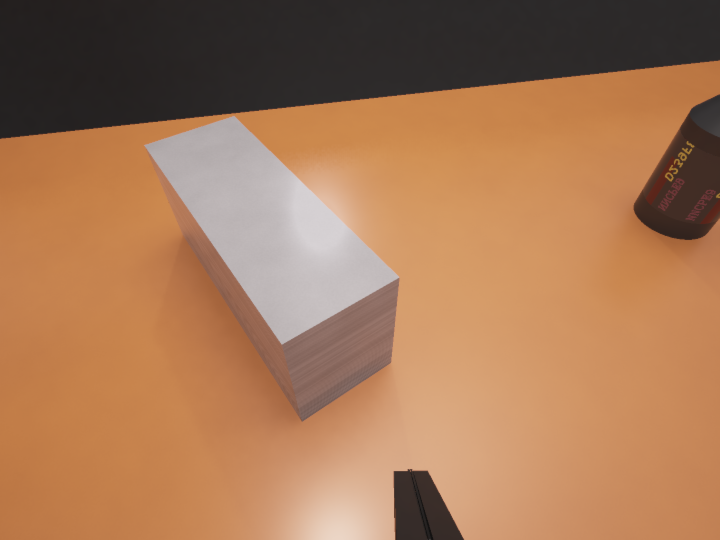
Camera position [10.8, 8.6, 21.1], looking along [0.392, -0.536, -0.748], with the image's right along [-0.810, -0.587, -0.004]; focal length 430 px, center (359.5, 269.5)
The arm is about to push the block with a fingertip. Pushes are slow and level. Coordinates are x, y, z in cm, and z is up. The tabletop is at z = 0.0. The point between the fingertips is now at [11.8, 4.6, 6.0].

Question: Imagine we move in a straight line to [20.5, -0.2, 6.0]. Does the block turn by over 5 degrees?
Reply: No.

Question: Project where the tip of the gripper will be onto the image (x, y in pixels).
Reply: [302, 279]

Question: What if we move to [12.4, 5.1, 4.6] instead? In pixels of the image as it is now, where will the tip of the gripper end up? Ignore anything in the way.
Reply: [384, 503]

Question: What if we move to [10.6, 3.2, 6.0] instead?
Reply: [462, 477]

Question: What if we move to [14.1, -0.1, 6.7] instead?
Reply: [423, 341]

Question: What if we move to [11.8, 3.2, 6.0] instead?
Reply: [432, 454]

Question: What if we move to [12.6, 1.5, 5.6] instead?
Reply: [433, 407]

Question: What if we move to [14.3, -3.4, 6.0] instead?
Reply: [455, 295]

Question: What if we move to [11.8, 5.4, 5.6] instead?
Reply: [396, 517]

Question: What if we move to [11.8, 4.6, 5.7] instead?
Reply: [409, 494]
